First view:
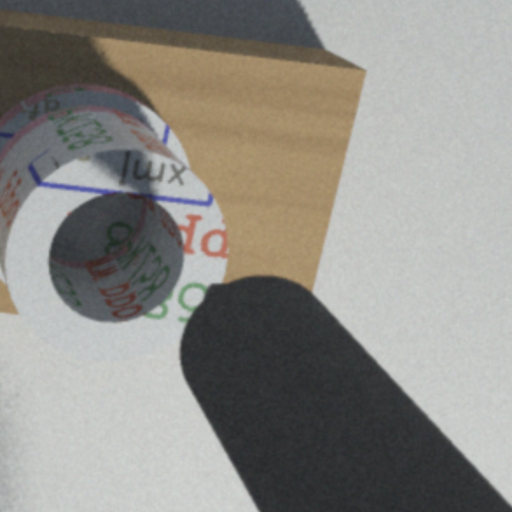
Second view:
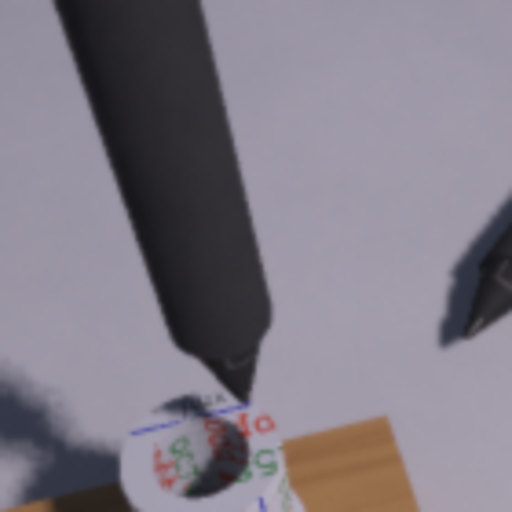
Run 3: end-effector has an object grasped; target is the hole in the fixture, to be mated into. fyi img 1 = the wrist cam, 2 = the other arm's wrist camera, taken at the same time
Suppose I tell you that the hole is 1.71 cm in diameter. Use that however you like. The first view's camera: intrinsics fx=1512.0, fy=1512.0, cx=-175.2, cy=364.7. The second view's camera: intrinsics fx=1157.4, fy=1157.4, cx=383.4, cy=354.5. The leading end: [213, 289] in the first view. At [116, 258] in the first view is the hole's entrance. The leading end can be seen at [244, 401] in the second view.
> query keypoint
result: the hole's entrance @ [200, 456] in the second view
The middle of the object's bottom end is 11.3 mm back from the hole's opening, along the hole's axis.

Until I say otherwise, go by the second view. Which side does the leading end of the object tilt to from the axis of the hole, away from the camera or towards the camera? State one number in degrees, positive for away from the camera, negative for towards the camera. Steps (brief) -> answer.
Leading end at [244, 401]
50 mm back along its center line: [179, 176]
If it were straight, that would be at [190, 176]
The difference has a component of 2.7 px away from the camera
At about 5.07 px/mm, that's 2.7 / 5.07 = 0.5 mm
Its tail end leans asin(0.5 / 50) = 1° that way, so its leading end points towards the camera
So: -1

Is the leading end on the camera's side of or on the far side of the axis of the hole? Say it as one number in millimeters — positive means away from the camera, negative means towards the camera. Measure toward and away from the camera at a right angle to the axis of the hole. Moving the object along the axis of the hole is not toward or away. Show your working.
The second view: leading end at [244, 401], hole at [200, 456]
The first view: leading end at [213, 289], hole at [116, 258]
Let g be the gap along the axis, d the offset away from the second view's camera, and s the offset to the right in the second view
s ≈ 9.5 mm
In the second view it looks 6.5 mm out along the axis: 0.58 g + 0.81 d - 0.03 s = 6.5
In the first view it looks 9.2 mm out along the axis: 0.34 g - 0.74 d + 0.59 s = 9.2
Solving: g = 11.3 mm, d = 0.3 mm
So: 0.3

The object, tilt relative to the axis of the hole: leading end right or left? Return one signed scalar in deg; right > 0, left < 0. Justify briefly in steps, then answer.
Leading end at [244, 401]
50 mm back along its center line: [179, 176]
If it were straight, that would be at [190, 176]
The difference has a component of 10.5 px left
At about 7.62 px/mm, that's 10.5 / 7.62 = 1.4 mm
Its tail end leans asin(1.4 / 50) = 2° that way, so its leading end points right
So: 2
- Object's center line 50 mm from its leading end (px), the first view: [336, 457]
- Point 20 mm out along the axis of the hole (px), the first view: [148, 309]
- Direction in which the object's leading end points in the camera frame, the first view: [0.03, -0.34, 0.94]
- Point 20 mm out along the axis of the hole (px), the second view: [178, 386]
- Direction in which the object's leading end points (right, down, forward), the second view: [0.08, 0.63, 0.78]
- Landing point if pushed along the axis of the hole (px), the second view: [253, 439]
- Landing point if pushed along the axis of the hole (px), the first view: [191, 262]
